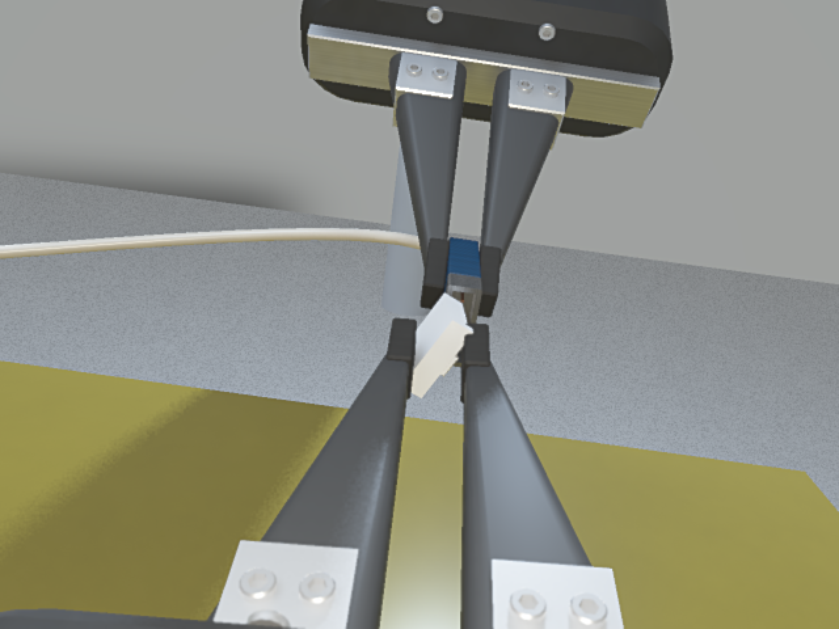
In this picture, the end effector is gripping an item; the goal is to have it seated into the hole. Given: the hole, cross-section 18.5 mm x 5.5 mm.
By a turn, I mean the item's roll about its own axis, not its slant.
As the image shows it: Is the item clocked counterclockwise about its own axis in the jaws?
No
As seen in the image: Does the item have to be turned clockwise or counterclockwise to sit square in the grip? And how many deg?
Counterclockwise, 32°
